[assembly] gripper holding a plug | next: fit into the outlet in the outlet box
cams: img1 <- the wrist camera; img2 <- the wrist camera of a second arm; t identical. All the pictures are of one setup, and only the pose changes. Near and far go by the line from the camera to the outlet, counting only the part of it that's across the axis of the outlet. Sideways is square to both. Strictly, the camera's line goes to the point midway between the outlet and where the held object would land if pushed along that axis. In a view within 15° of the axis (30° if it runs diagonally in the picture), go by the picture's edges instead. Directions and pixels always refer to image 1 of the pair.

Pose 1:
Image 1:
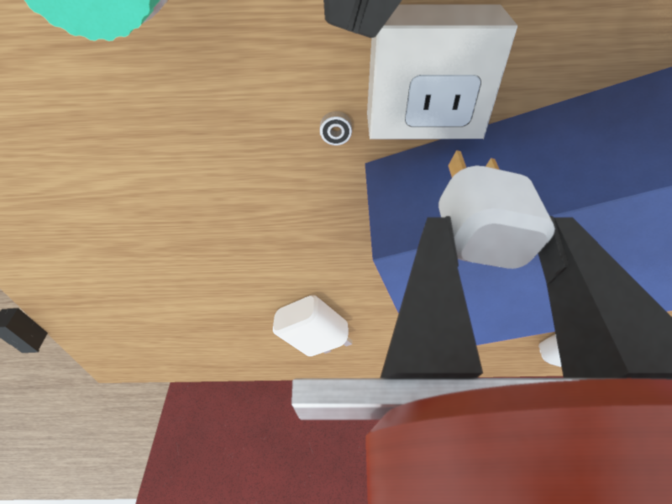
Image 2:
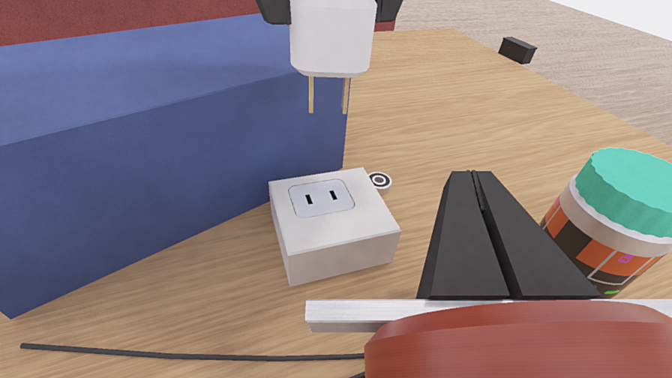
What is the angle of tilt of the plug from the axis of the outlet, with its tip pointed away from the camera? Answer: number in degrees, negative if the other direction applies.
0
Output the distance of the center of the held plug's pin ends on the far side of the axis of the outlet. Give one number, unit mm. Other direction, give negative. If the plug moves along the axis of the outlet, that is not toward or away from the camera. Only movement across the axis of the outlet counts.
-3.9
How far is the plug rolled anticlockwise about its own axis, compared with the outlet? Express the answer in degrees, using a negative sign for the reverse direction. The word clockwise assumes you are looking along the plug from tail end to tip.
-14
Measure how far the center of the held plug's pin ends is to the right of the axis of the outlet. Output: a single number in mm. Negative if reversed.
2.6
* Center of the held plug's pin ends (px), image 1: x=471, y=161
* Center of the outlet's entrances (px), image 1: x=441, y=102
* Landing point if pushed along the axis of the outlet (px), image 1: x=444, y=92

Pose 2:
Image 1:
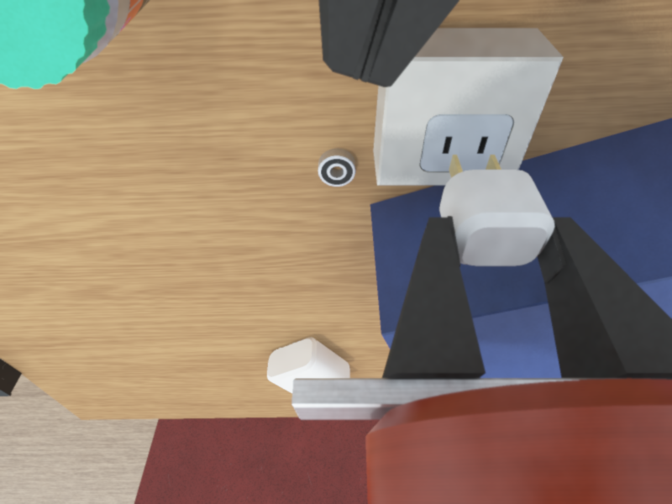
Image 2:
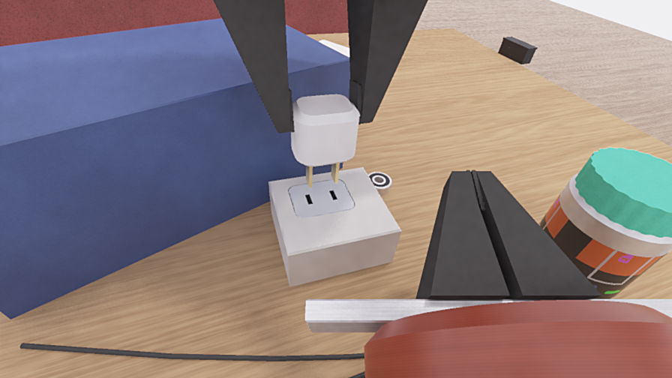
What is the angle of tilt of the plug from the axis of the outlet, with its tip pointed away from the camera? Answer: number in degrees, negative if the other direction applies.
0
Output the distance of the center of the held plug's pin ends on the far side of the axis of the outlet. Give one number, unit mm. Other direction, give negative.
0.0
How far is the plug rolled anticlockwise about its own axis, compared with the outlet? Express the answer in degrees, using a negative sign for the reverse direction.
0
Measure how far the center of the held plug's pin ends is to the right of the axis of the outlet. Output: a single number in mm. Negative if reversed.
0.0
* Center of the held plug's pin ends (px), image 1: x=471, y=161
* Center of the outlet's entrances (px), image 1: x=464, y=145
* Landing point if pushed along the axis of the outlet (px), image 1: x=464, y=145

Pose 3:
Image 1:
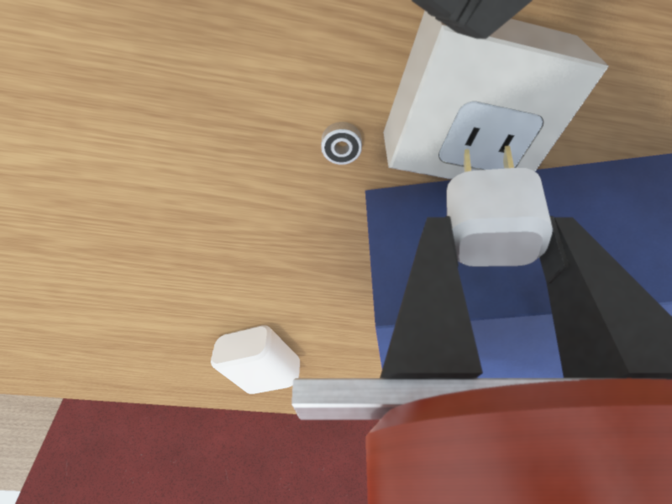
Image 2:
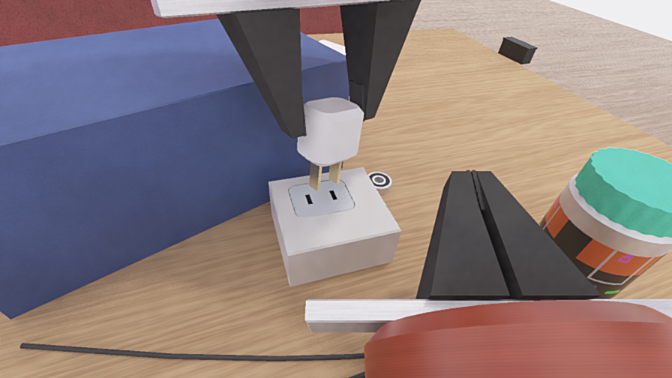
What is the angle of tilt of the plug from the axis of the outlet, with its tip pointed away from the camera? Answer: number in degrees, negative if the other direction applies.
-1
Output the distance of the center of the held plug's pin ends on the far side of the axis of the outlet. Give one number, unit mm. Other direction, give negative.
0.0
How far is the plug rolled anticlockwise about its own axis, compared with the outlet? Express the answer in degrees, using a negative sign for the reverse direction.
24
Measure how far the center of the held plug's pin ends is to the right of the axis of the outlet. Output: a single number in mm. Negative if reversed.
-2.7
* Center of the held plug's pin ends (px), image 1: x=486, y=154
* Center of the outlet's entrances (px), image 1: x=489, y=140
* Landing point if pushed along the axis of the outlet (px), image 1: x=481, y=144

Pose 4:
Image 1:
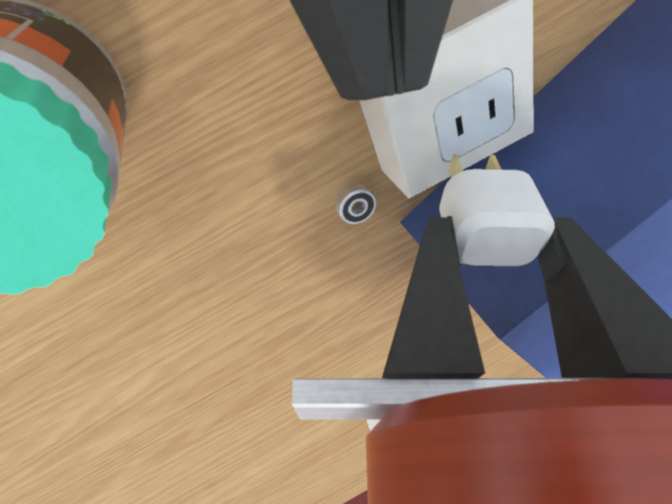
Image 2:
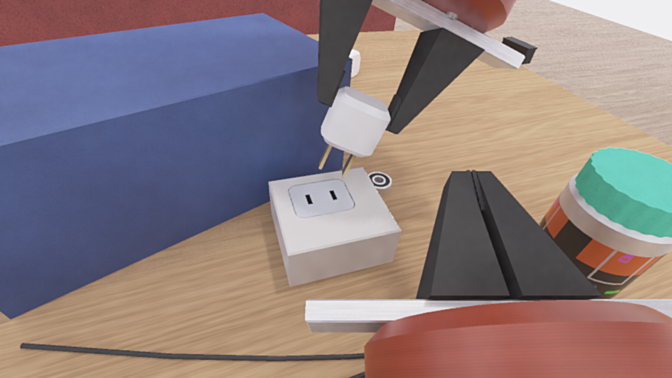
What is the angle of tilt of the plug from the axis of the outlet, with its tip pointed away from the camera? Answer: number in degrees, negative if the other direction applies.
12
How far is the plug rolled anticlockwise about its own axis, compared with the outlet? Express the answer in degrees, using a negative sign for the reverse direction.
-20
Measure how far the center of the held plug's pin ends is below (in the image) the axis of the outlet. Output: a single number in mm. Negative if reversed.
12.5
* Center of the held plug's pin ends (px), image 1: x=471, y=161
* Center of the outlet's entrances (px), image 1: x=475, y=117
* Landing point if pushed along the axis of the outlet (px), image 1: x=458, y=152

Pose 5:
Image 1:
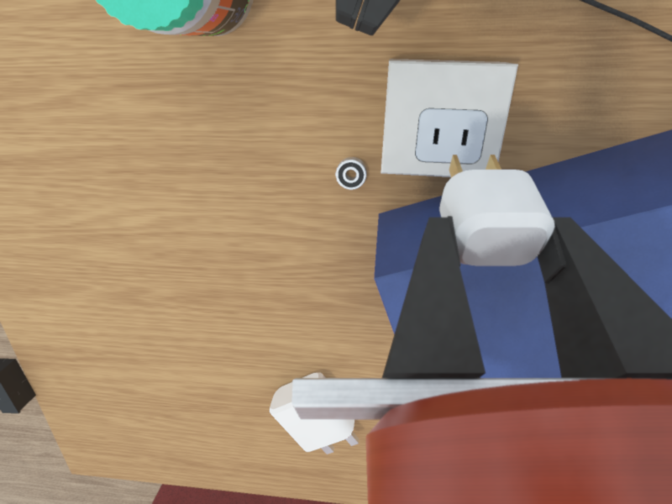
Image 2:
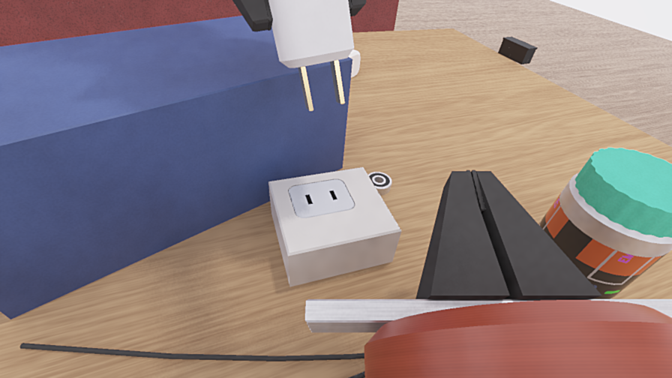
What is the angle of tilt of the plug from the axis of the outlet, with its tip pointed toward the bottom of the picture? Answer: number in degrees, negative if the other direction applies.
-21
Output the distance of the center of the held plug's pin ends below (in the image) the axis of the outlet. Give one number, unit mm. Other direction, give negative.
-1.7
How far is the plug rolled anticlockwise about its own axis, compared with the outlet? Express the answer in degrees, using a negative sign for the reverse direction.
0
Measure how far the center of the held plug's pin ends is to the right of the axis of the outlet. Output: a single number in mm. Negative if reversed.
0.4
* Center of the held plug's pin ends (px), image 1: x=471, y=161
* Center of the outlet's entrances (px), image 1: x=450, y=136
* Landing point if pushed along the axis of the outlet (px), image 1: x=451, y=133

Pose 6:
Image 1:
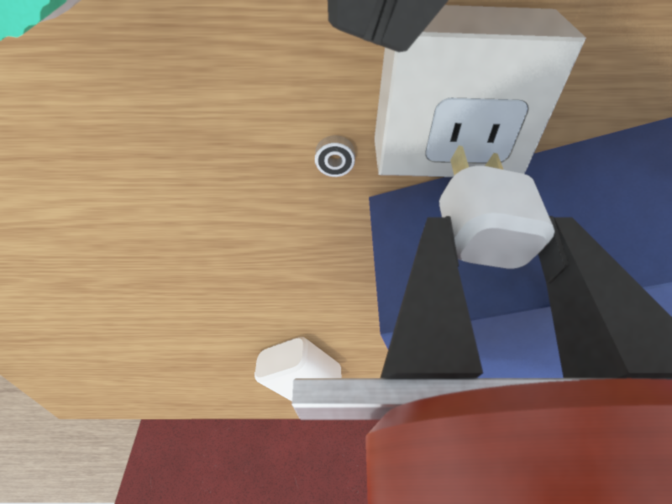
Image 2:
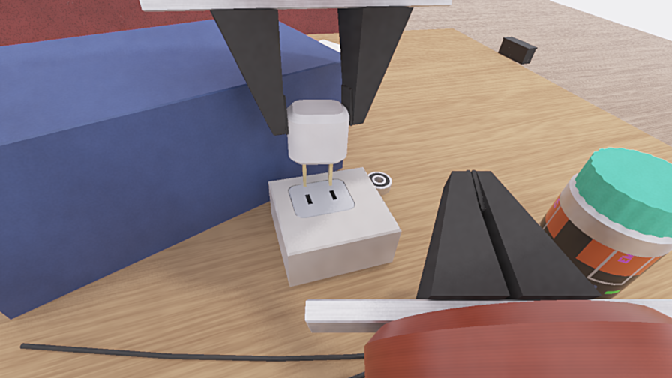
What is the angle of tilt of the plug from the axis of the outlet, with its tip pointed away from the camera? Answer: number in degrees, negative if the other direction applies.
-4
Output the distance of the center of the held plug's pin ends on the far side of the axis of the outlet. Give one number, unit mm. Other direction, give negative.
5.4
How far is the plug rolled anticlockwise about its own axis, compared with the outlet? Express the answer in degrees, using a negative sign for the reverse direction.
-11
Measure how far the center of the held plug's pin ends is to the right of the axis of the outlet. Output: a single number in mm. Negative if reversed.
-3.0
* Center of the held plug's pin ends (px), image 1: x=473, y=156
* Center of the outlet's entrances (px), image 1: x=474, y=133
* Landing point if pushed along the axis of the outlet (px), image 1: x=470, y=148
